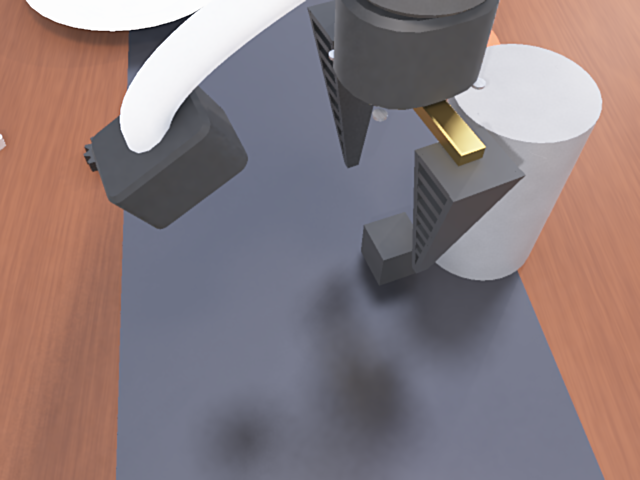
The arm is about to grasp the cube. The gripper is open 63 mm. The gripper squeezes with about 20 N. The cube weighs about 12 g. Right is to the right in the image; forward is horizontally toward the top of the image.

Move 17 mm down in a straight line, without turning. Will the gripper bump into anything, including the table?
No.
